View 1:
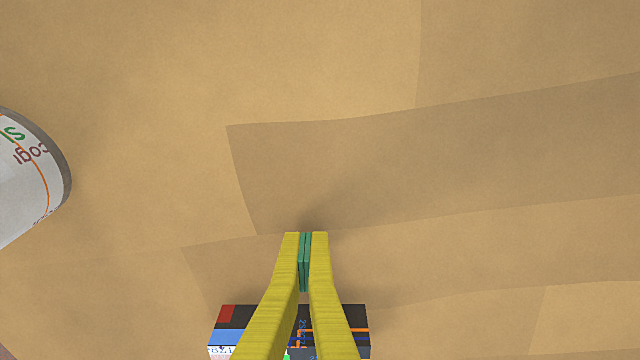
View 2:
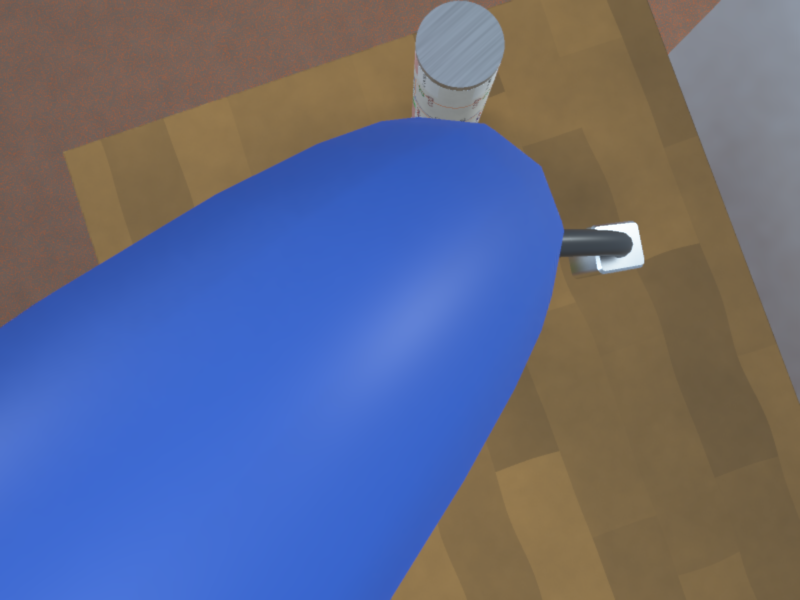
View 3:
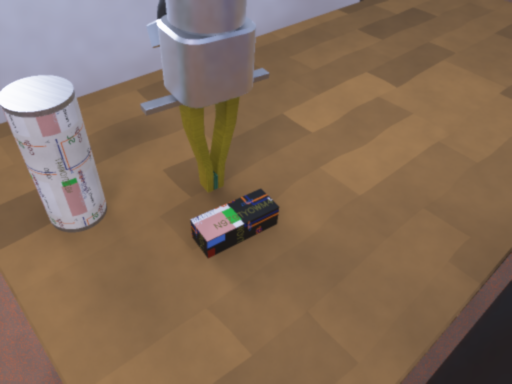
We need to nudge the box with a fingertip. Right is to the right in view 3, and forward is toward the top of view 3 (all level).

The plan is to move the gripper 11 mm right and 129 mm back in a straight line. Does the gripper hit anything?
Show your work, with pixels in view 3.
Path of the gripper's tip: [211, 184] to [212, 290]
Height above the table: 7 mm to 7 mm
After 45 mm, a finger hits the box at [207, 211].
Answer: Yes.
